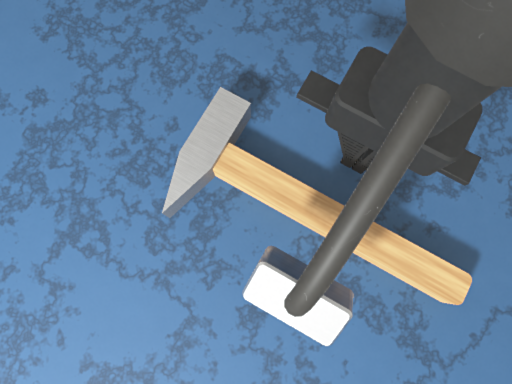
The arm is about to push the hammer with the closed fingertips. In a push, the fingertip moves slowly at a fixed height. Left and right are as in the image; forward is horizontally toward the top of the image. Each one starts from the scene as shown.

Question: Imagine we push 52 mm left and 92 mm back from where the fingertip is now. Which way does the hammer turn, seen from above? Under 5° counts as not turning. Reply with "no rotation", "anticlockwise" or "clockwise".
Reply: clockwise

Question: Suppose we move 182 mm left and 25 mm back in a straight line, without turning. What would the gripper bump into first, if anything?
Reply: The hammer

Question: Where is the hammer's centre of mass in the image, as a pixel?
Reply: (223, 154)
